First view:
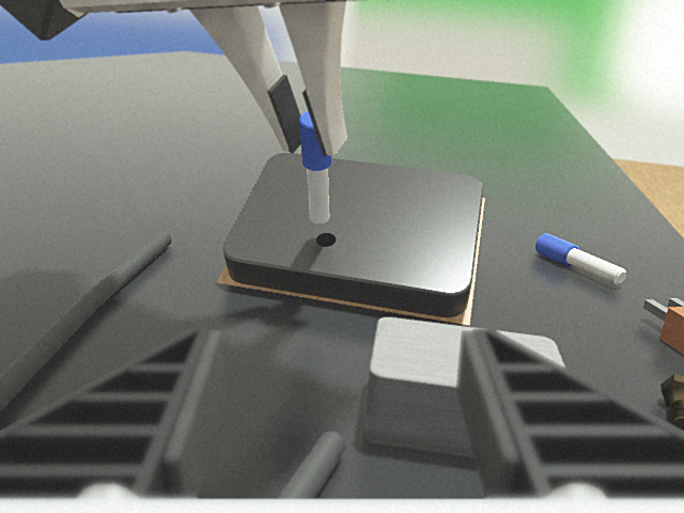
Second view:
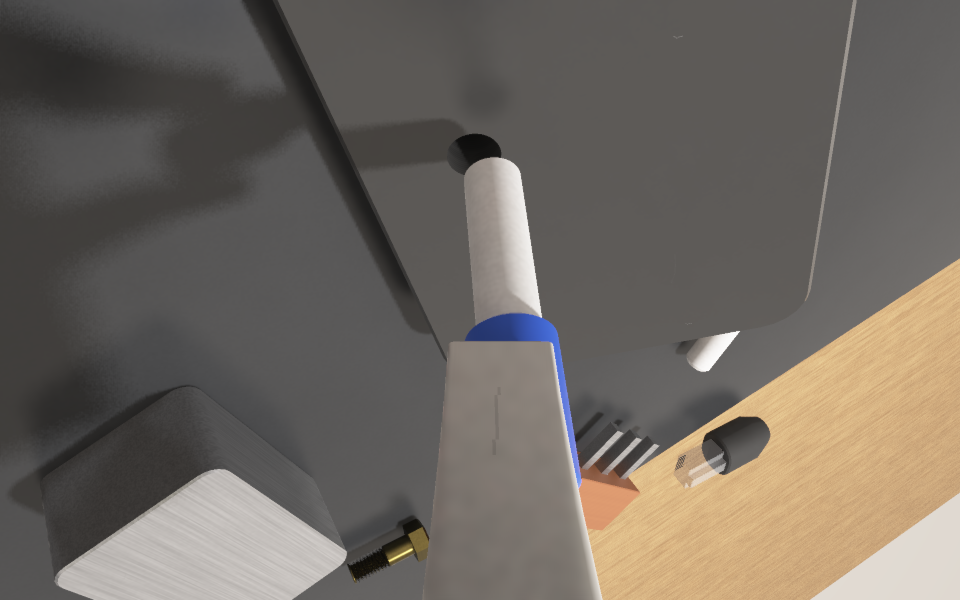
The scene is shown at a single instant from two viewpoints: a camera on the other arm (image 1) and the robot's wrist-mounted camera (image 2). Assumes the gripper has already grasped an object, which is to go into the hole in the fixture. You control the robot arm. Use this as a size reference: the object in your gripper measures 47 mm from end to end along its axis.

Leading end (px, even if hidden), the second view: (491, 173)
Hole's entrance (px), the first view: (326, 239)
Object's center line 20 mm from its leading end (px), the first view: (317, 179)
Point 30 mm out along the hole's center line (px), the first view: (322, 181)
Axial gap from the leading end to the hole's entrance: 8.1 mm
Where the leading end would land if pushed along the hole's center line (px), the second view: (487, 136)
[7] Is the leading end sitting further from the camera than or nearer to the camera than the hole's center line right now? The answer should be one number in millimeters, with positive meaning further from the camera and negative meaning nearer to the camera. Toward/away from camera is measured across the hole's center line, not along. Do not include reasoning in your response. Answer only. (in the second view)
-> -3.3
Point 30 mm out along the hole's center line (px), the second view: (487, 315)
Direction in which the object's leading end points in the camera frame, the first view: [0.01, 0.70, 0.72]
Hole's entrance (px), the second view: (474, 155)
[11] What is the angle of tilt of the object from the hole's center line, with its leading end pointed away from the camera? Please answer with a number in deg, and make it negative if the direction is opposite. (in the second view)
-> -1
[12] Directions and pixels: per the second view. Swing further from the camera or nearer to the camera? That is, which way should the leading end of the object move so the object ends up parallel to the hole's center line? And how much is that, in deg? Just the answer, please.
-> 1° further
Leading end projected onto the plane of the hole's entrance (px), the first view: (320, 234)
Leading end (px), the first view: (319, 219)
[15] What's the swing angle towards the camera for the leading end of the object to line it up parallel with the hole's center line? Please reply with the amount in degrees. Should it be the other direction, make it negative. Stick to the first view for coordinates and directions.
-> 0
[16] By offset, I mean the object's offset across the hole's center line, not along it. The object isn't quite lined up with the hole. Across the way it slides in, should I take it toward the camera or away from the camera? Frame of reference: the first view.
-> toward
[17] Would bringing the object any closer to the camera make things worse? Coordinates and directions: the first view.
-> No
